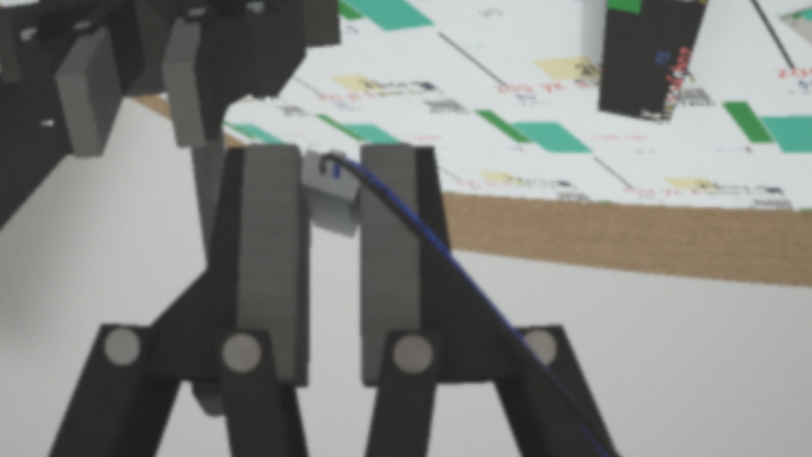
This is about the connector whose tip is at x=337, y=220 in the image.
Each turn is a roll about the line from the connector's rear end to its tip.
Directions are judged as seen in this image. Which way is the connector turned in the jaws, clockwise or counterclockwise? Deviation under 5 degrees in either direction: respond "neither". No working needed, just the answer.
Clockwise
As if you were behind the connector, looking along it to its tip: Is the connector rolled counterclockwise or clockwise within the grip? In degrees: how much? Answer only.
19 degrees clockwise
